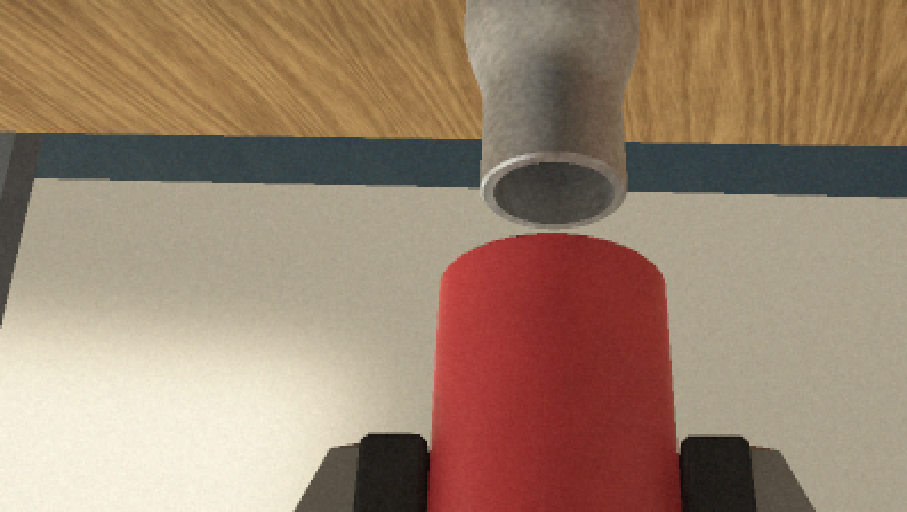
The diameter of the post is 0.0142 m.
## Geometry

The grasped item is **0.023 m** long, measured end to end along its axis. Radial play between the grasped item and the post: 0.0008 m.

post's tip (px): (553, 194)
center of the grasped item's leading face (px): (552, 287)
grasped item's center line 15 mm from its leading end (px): (553, 463)
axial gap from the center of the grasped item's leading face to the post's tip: 0.0109 m
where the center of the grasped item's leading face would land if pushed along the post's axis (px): (551, 178)
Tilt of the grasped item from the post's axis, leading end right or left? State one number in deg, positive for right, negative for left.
0
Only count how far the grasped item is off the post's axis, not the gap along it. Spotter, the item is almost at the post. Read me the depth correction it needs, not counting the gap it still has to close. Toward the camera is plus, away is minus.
-2.9 mm
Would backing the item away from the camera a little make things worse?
No
